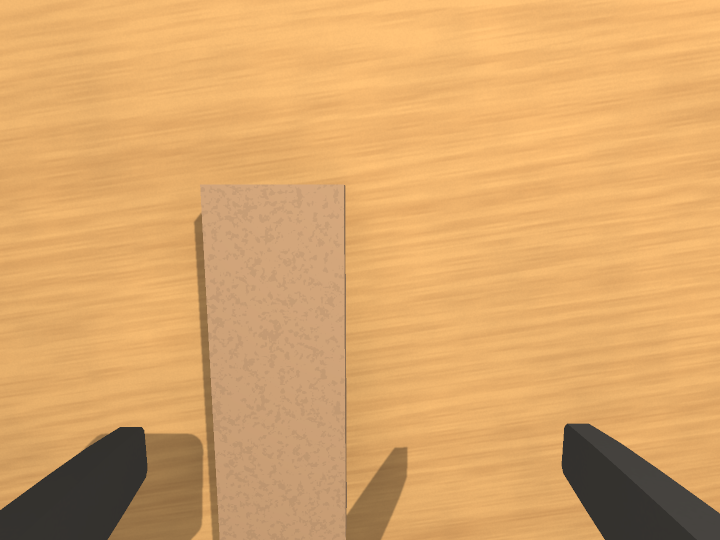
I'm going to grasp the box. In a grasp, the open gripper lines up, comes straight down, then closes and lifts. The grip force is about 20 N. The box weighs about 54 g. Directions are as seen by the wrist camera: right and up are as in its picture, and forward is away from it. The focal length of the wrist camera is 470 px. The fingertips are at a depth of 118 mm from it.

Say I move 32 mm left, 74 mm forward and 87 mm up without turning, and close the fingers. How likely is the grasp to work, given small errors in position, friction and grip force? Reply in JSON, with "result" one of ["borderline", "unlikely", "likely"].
{"result": "borderline"}

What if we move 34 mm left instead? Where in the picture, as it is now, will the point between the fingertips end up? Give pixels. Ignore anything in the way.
(218, 447)
